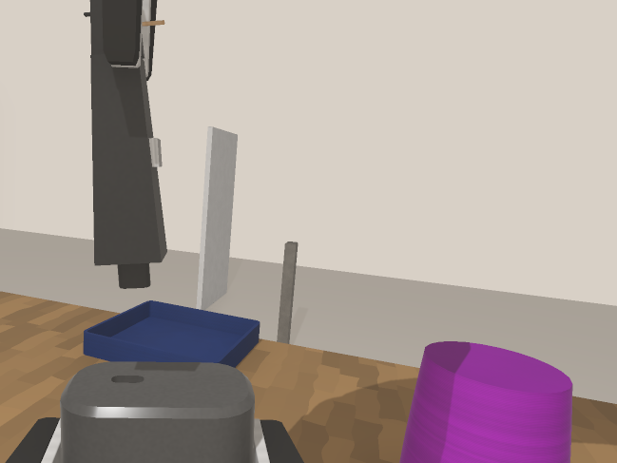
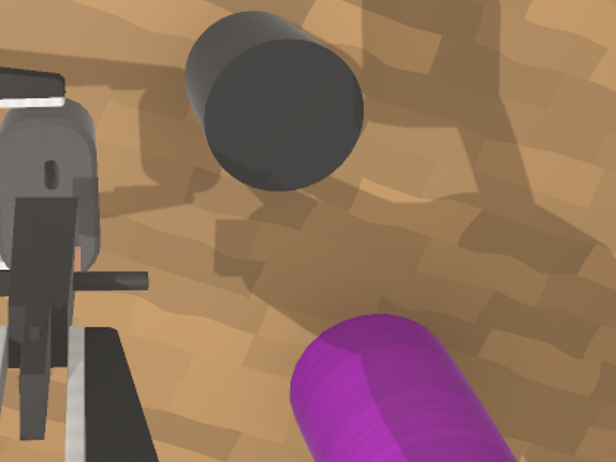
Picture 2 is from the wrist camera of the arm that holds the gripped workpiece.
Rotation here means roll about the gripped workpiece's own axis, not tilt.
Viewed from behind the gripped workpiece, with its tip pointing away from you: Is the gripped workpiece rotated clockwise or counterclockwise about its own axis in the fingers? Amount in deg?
0.0 degrees
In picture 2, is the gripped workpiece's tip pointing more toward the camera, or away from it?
Away
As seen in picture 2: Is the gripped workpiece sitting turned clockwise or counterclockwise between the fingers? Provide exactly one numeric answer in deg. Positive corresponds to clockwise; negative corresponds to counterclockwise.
0.0
